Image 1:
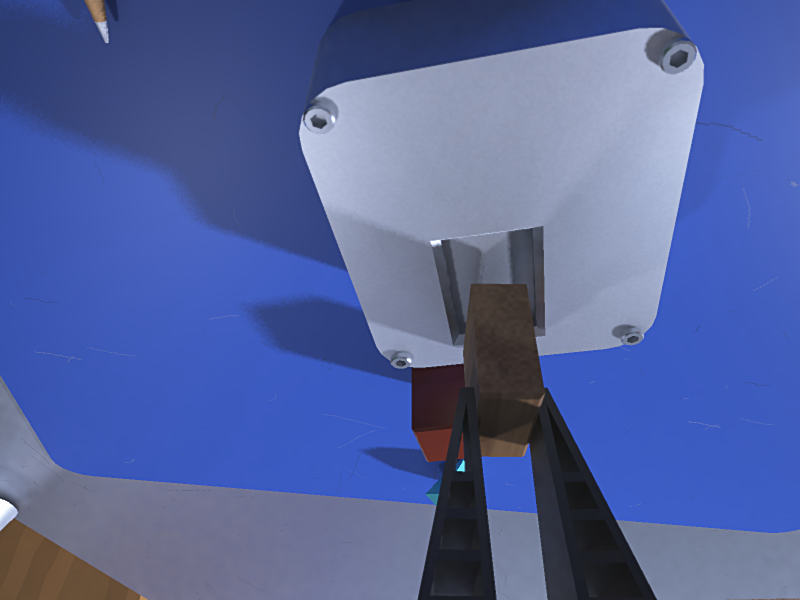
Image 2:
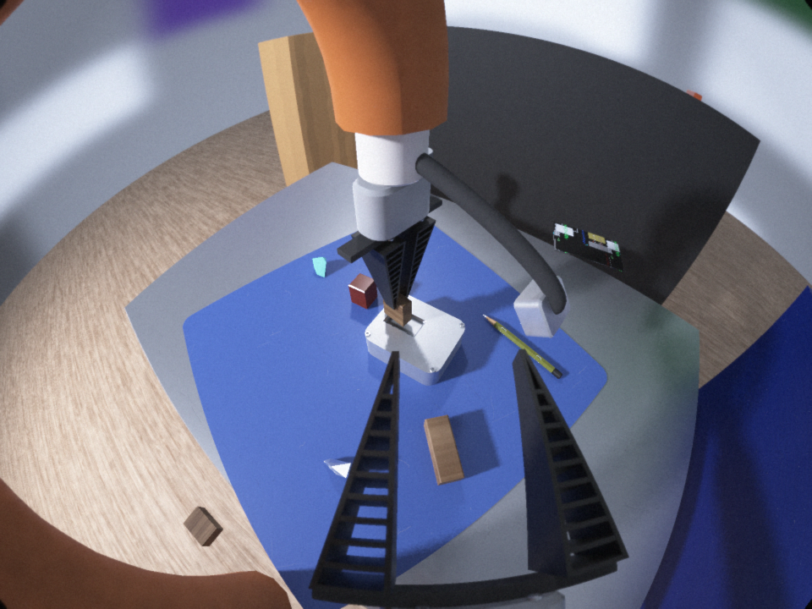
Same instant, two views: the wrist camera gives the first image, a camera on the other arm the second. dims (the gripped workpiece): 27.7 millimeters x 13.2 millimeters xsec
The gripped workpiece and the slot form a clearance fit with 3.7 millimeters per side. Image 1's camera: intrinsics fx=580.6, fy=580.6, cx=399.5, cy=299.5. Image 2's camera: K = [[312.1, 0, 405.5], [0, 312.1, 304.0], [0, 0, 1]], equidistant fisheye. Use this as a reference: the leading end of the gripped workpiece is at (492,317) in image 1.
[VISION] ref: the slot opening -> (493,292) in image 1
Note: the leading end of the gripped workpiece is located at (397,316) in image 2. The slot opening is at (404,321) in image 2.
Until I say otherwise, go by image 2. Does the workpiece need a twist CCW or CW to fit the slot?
It needs a 10.4° twist CCW.

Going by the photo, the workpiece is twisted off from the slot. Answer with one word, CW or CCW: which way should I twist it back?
CCW
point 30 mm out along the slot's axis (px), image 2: (404,303)
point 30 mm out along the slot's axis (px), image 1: (506,398)
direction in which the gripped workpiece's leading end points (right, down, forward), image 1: [0.02, -0.75, 0.66]
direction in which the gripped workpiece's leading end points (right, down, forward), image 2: [0.00, 0.64, 0.77]
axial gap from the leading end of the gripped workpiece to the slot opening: 0 mm
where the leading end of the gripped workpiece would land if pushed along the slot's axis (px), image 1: (492,317)
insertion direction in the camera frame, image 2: [0.00, 0.63, 0.78]
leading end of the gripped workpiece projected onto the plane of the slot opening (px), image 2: (397,316)
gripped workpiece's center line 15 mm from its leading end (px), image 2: (397,307)
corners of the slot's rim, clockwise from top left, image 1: (440,246), (534,233), (537,332), (459,340)
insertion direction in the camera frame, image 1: [0.01, -0.75, 0.66]

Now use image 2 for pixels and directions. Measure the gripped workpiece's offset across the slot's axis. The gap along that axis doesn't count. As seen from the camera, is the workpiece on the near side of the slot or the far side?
far

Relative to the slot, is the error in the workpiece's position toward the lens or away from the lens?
Away from the lens

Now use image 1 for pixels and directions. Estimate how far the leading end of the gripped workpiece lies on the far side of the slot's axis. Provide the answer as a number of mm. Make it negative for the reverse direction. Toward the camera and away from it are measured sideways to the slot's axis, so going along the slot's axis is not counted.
9
